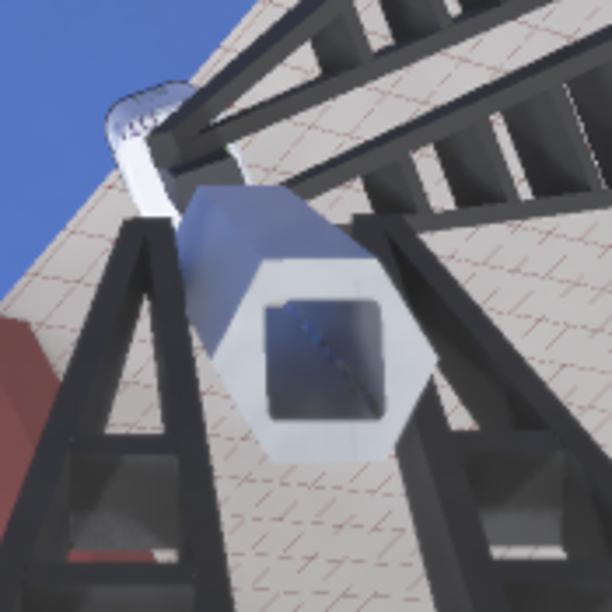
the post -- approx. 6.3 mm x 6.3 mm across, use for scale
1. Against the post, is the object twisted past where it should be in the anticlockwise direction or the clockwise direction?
clockwise

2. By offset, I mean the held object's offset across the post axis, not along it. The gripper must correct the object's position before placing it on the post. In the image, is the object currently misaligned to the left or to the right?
To the left
